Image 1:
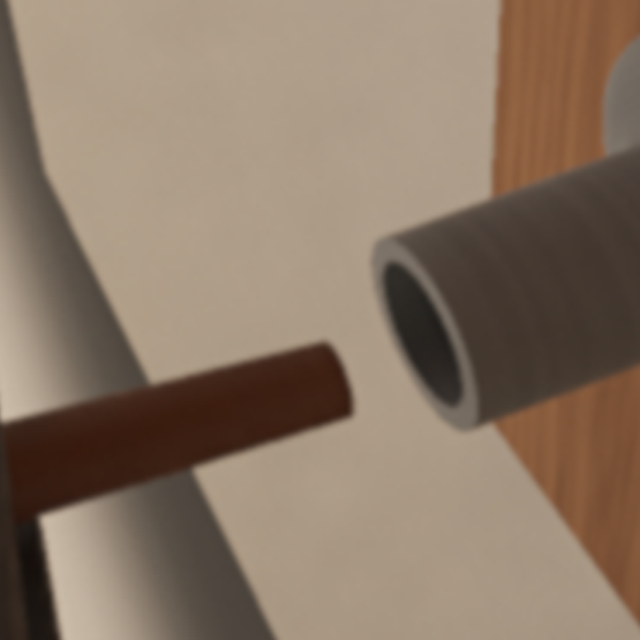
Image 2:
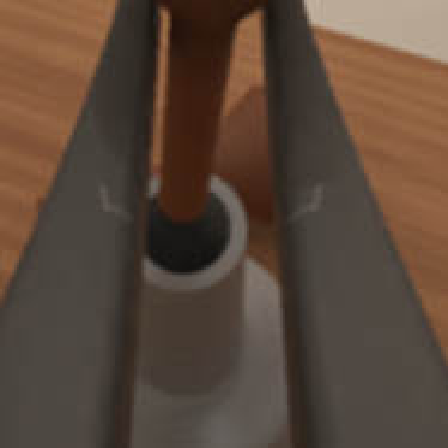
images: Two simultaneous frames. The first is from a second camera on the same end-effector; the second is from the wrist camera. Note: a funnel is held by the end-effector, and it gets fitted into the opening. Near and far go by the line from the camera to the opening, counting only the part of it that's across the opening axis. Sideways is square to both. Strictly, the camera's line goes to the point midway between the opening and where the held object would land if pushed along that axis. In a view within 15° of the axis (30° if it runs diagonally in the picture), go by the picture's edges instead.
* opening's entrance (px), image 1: (421,333)
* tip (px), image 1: (336,379)
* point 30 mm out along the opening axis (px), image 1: (168,427)
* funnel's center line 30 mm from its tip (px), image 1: (70,454)
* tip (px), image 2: (182,197)
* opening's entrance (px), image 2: (184,226)
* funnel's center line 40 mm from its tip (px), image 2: (202,26)
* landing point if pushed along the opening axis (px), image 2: (183,239)
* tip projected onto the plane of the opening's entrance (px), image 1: (431,343)
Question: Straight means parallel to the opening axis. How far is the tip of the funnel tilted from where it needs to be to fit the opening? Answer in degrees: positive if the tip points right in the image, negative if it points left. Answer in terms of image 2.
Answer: -5°
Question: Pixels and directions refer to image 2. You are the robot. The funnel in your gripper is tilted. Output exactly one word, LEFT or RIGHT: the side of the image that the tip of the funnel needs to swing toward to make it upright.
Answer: RIGHT
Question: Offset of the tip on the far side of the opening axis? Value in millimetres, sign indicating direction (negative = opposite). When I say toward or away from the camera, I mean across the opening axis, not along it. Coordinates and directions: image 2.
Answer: -2.3
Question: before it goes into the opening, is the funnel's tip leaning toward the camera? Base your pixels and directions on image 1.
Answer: no
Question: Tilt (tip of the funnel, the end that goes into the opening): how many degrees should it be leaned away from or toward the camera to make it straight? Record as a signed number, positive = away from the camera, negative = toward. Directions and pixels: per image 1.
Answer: -3°
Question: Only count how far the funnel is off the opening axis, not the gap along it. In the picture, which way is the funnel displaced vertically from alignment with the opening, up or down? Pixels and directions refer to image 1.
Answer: Down
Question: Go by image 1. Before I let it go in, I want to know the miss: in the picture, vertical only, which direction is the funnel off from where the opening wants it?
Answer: Down
